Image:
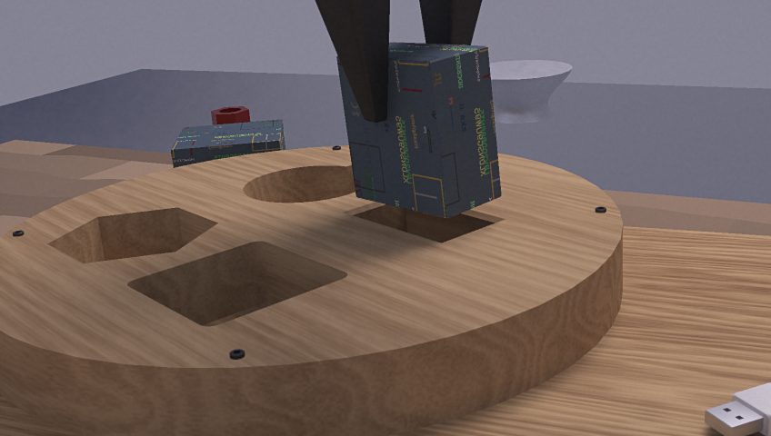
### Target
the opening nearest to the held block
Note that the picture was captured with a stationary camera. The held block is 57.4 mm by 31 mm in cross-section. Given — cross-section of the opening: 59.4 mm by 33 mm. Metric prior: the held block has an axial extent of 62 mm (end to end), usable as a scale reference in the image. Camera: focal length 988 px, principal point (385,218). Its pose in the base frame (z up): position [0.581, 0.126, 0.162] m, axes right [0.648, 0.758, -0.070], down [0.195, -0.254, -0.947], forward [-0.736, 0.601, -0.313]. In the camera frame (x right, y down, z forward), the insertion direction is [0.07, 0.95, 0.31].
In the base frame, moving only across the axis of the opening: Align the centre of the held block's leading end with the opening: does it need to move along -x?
yes
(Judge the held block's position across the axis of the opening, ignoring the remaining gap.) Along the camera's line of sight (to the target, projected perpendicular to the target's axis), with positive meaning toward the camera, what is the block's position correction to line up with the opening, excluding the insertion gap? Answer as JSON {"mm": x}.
{"mm": -2.7}
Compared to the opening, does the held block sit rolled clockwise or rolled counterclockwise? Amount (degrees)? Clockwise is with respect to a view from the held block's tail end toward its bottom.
0.0 deg
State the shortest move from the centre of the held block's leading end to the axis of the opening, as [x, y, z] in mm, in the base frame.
[-3.8, -0.1, 0.0]
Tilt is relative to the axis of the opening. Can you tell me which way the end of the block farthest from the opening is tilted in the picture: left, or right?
Left
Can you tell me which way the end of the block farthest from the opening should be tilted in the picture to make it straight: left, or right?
Right
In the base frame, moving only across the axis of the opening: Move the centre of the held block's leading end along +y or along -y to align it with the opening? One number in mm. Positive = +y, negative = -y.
-0.1
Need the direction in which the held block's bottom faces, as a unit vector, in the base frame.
[0.04, 0.04, -1.00]
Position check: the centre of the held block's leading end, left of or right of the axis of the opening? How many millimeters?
2.6 mm right
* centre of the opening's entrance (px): (421,215)
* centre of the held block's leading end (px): (426,197)
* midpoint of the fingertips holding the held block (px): (411,111)
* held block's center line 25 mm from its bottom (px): (420,140)
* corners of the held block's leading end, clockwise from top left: (357,197), (408,179), (500,197), (447,218)
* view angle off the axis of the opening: 71.8 deg
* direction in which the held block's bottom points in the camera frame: [0.12, 0.94, 0.31]
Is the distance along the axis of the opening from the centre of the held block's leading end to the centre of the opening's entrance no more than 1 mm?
no
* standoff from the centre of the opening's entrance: 8.9 mm
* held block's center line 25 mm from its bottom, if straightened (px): (423,139)
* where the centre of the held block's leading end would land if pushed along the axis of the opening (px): (428,217)
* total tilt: 3.1 deg
